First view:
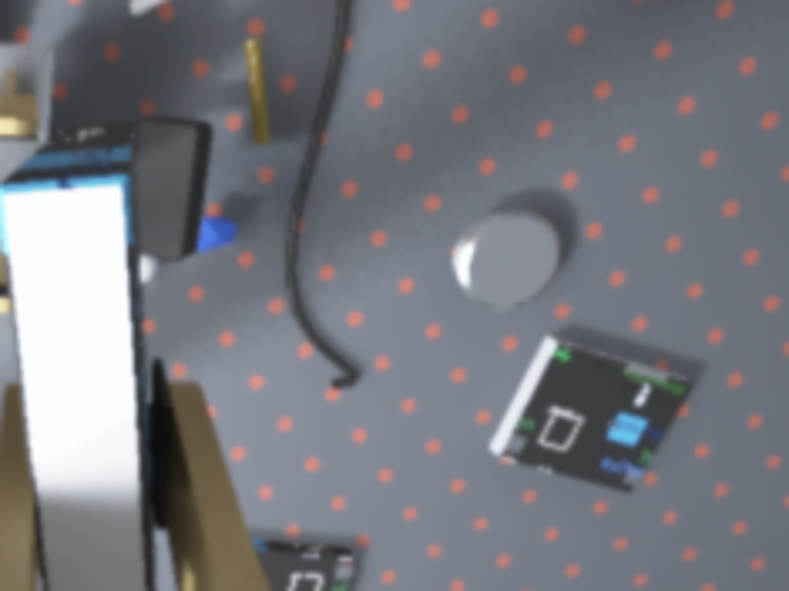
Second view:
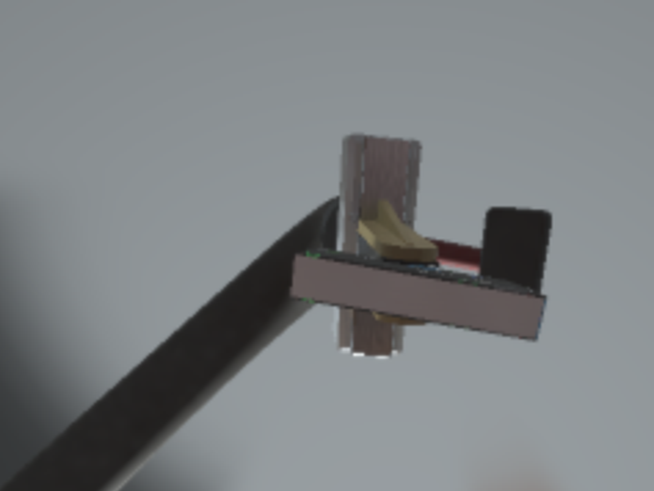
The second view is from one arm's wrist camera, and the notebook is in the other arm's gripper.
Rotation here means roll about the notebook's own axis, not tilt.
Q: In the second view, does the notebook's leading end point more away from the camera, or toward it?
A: Toward
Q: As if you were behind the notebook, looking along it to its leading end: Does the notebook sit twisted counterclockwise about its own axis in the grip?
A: Yes
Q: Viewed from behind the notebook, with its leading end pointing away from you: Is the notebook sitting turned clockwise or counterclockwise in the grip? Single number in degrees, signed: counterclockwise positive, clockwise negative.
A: 4
